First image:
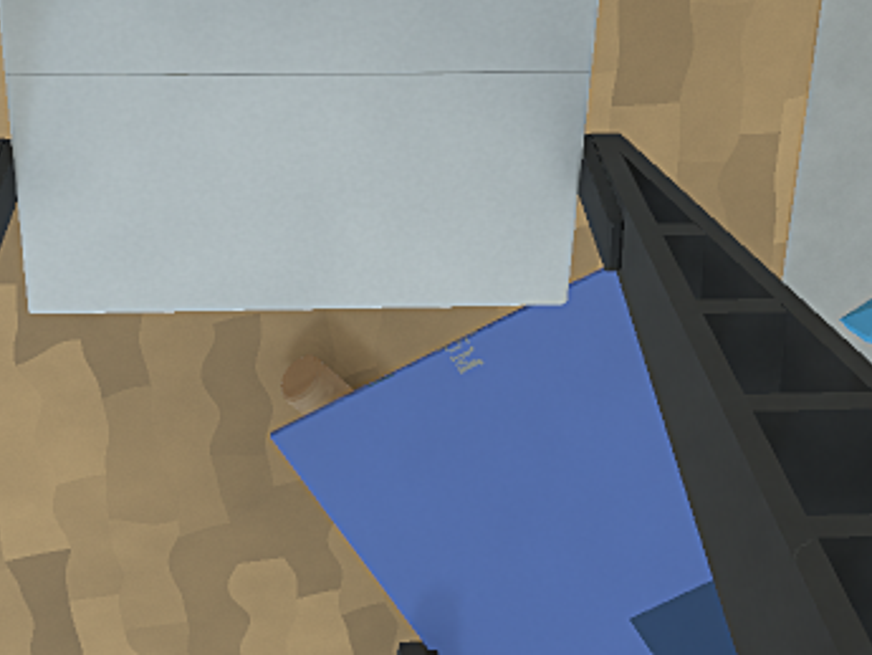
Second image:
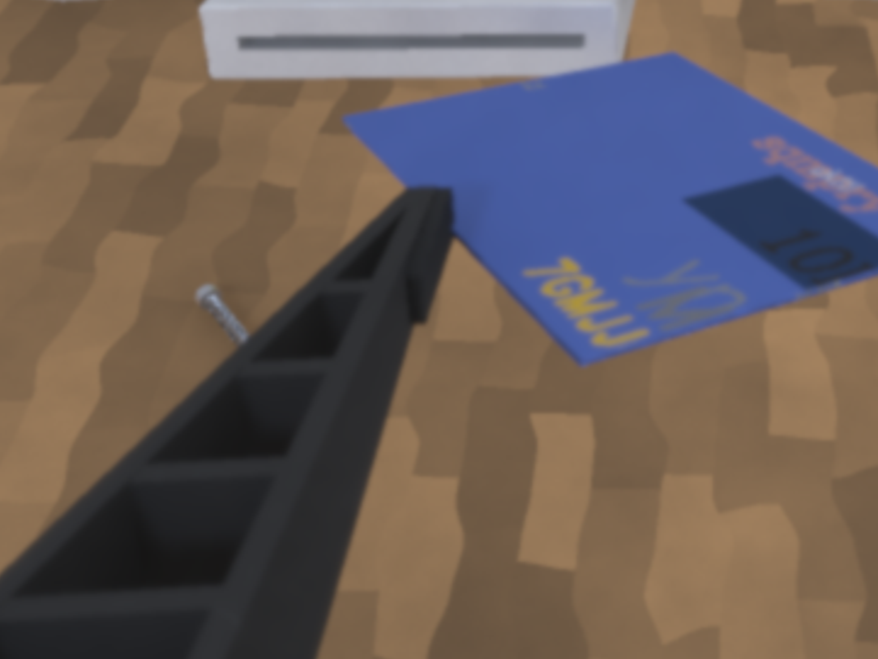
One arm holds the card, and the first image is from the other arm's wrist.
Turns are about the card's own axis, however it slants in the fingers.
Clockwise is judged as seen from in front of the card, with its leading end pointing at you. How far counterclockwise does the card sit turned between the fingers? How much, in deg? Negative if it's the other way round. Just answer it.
-1
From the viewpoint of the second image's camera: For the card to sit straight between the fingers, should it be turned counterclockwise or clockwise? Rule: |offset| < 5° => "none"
none
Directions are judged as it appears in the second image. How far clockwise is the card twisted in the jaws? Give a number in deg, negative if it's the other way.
-1
